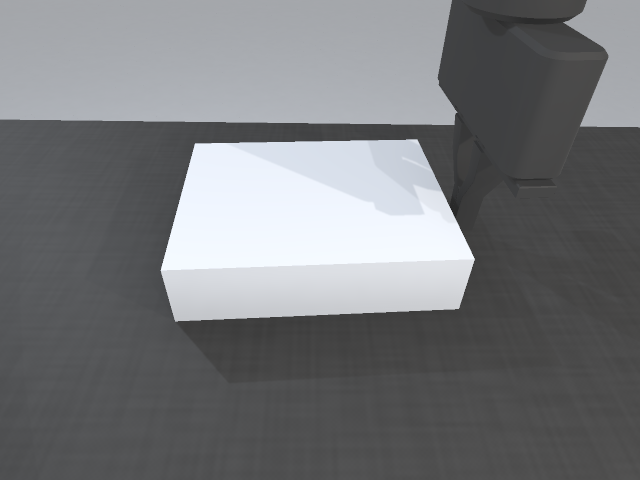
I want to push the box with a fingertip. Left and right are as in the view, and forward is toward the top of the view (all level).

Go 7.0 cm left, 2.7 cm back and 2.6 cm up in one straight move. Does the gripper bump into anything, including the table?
Yes
